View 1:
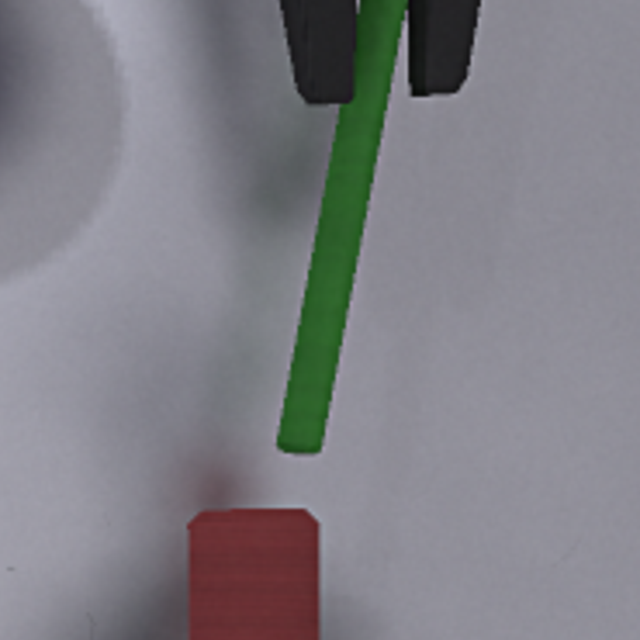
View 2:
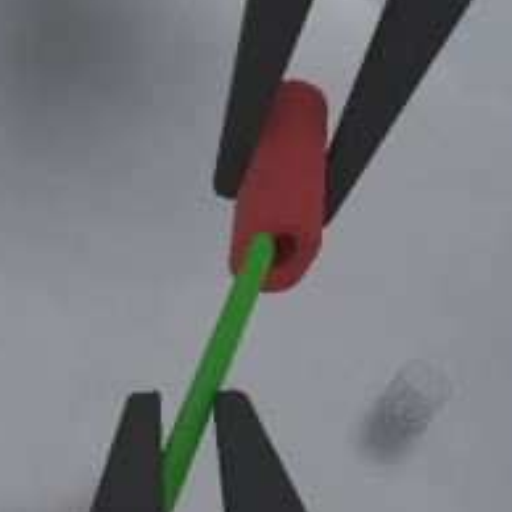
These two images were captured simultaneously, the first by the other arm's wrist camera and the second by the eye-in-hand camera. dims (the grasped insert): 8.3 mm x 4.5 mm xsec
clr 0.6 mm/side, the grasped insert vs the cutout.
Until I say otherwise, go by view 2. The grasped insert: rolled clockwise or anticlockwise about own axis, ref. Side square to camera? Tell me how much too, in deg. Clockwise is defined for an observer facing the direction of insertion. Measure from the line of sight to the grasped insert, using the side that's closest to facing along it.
anticlockwise, 12°
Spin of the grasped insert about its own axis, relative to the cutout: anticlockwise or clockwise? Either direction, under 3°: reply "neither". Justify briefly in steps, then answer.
Across its tip, its midline runs from (253, 246) to (271, 250)
Matched to the cutout, that would run from (253, 244) to (270, 252)
So it's rolled about 18° anticlockwise
Answer: anticlockwise
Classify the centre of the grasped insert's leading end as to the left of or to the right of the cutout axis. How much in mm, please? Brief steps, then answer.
Tip at (262, 248), cutout at (280, 251)
Gap along the axis ≈ 6.3 mm
Pushed straight in, it lands at (264, 225)
Its miss has a component of 17.8 px to the left
Scale that way ≈ 5.37 px/mm
Offset = 17.8 / 5.37 = 3.3 mm
Answer: left, 3.3 mm
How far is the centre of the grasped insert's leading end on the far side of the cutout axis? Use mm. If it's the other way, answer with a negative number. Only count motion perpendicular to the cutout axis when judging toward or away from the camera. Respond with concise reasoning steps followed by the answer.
View 2: tip at (262, 248), cutout at (280, 251)
View 1: tip at (297, 452), cutout at (249, 511)
Let g be the gap along the axis, d the offset away from view 2's camera, and s the offset to the right in view 2
s ≈ -3.3 mm
In view 2 it looks -0.3 mm out along the axis: 0.69 g + 0.73 d + 0.01 s = -0.3
In view 1 it looks 6.5 mm out along the axis: 1.0 g - 0.03 d + 0.01 s = 6.5
Solving: g = 6.3 mm, d = -6.4 mm
Answer: -6.4
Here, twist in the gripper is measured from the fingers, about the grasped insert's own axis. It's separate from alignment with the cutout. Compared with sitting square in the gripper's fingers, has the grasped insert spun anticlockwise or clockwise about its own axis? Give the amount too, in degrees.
clockwise, 1°
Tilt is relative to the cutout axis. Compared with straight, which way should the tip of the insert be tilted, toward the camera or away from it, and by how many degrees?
Toward the camera, 3°
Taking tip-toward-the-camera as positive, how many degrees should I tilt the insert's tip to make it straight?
3 degrees
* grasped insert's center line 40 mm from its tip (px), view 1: (365, 92)
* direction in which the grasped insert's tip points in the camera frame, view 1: [-0.18, 0.98, 0.06]
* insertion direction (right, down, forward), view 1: [0.01, 1.00, 0.06]
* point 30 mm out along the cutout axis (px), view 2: (270, 371)
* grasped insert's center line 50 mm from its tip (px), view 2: (180, 449)
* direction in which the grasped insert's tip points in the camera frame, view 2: [0.34, -0.69, 0.64]
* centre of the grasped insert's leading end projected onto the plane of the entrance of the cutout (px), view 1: (298, 508)
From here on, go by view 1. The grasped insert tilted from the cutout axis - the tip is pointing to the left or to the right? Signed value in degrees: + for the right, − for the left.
-11
